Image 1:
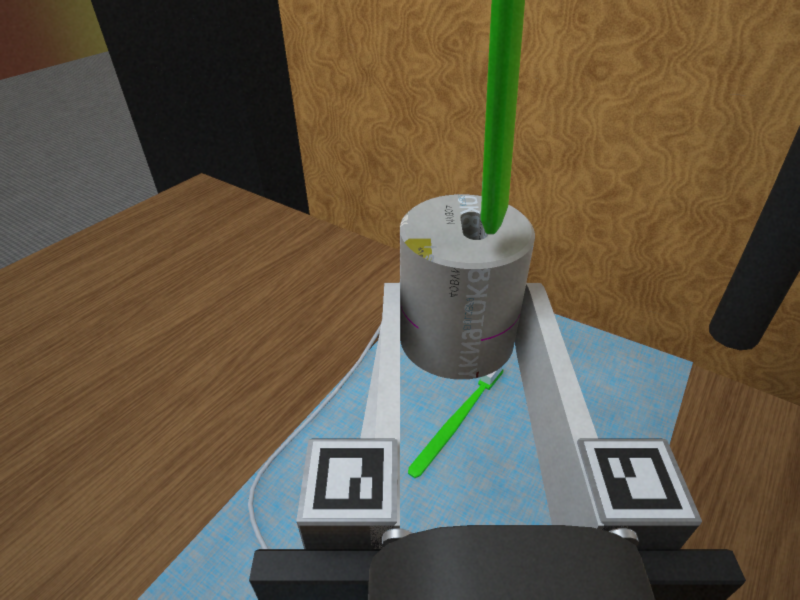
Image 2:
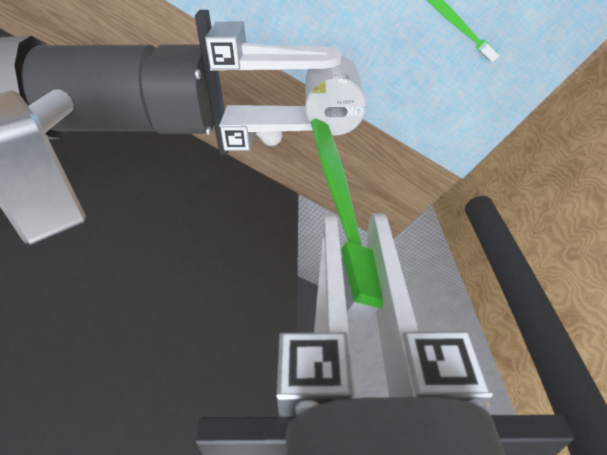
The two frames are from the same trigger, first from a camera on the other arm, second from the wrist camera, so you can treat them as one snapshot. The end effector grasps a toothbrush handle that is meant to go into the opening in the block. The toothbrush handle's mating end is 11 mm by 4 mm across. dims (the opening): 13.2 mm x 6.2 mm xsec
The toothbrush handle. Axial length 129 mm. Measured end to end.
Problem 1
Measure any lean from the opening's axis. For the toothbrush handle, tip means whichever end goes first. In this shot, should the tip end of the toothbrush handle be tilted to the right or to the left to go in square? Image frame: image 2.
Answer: It should be tilted to the right.
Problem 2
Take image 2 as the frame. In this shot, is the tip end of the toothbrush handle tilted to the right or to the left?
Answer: It's tilted to the left.
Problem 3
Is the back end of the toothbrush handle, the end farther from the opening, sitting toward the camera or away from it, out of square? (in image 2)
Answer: Toward the camera
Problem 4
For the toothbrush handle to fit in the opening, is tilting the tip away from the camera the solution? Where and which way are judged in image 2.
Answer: No
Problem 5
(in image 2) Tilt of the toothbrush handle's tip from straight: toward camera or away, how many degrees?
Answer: Away, 2°
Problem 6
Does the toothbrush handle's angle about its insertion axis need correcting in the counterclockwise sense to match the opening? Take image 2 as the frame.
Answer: Yes.
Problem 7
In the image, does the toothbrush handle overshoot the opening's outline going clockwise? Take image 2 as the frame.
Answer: Yes.
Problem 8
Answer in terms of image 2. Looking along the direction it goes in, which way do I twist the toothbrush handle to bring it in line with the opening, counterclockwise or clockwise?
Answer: Twist it 26° counterclockwise.
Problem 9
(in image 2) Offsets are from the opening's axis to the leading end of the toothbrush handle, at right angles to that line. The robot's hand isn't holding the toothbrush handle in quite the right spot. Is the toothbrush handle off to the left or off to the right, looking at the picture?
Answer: It's off to the left.
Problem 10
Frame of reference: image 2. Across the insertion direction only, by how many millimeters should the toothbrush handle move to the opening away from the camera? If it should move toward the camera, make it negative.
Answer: -1.9 mm
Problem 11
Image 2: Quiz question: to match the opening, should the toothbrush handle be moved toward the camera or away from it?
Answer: Toward it
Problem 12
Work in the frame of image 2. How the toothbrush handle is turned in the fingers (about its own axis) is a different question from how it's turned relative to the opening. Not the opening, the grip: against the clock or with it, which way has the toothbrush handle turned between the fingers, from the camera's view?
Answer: with
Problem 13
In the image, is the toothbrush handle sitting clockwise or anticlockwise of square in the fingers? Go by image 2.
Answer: clockwise
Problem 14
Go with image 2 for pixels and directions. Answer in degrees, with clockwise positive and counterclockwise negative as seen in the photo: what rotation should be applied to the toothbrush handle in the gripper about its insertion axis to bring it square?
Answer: -26°
